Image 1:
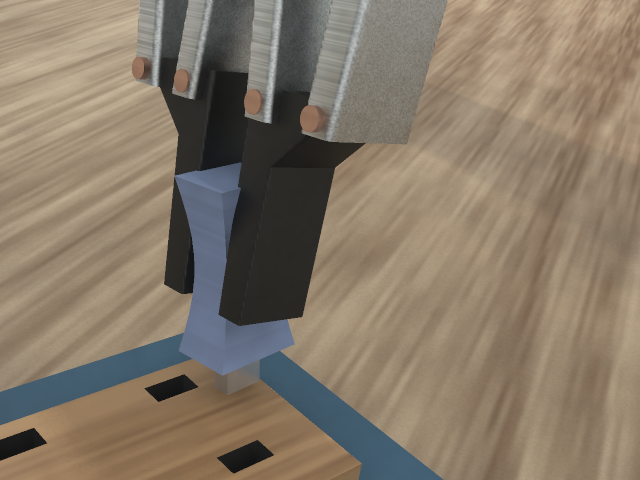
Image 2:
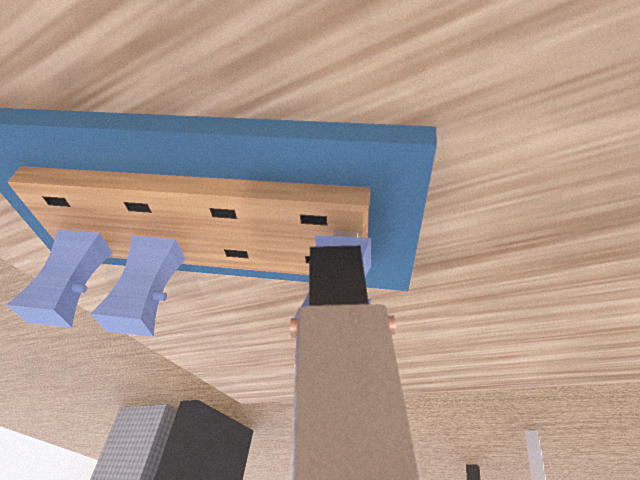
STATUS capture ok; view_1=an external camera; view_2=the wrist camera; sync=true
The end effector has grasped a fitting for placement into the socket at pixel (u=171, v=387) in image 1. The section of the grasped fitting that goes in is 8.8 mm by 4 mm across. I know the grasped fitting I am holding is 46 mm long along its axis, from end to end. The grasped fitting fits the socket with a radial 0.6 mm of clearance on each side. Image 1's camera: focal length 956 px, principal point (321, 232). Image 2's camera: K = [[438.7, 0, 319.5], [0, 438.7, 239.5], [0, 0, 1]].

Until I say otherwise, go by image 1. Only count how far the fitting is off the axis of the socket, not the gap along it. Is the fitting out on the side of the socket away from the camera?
Yes
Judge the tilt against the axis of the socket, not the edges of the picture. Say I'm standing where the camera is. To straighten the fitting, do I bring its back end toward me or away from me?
Toward
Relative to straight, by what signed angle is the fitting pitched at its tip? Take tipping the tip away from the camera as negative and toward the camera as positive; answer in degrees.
+6.1°
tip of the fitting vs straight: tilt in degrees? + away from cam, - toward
-6.1°
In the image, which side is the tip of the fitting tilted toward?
Right
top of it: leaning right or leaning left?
left
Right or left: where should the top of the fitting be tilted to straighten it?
right
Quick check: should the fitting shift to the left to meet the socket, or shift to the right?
It should shift to the left.
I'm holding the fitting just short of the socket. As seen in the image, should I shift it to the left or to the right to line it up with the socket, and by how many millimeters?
To the left, 13.5 mm
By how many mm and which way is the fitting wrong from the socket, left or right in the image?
13.5 mm right
